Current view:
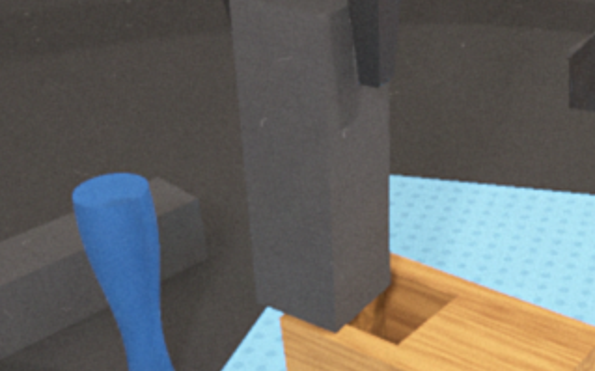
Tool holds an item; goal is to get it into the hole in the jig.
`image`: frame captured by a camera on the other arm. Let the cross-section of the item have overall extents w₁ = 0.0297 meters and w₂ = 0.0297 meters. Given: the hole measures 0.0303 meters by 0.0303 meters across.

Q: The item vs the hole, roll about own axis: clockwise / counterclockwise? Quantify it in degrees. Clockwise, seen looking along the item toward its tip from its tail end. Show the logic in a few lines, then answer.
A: Across its tip, its midline runs from x=286, y=279 to x=364, y=308
Matched to the hole, that would run from x=289, y=276 to x=361, y=310
So it's rolled about 5° counterclockwise
Answer: 5° counterclockwise
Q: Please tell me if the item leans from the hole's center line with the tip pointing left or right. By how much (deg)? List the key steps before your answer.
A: Tip at x=324, y=293
50 mm back along its center line: x=318, y=155
If it were straight, that would be at x=309, y=152
The difference has a component of 8.8 px right
At about 3.49 px/mm, that's 8.8 / 3.49 = 2.5 mm
Its tail end leans asin(2.5 / 50) = 3° that way, so its tip points left
Answer: 3° left
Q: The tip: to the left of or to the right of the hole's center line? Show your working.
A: Tip at x=324, y=293, hole at x=388, y=302
Gap along the axis ≈ 1.2 mm
Pushed straight in, it lands at x=325, y=296
Its miss has a component of 62.8 px left
Scale that way ≈ 3.22 px/mm
Offset = 62.8 / 3.22 = 19.5 mm
Answer: left
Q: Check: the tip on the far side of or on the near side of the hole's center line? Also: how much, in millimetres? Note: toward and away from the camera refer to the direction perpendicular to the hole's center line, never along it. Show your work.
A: Tip at x=324, y=293, hole at x=388, y=302
Gap along the axis ≈ 1.2 mm
Pushed straight in, it lands at x=325, y=296
Its miss has a component of 12.5 px to the far side
Scale that way ≈ 1.79 px/mm
Offset = 12.5 / 1.79 = 7.0 mm
Answer: 7.0 mm to the far side
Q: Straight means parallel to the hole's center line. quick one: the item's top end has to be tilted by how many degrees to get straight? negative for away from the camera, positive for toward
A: -3°
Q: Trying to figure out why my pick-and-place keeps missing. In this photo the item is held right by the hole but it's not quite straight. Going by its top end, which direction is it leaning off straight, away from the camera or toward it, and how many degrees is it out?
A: Toward the camera, 3°
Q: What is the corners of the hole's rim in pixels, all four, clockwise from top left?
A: x=319, y=311, x=381, y=266, x=456, y=294, x=397, y=342
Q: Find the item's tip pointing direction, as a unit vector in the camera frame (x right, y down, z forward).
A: [-0.06, 0.85, 0.53]
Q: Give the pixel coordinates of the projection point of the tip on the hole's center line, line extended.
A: x=388, y=299
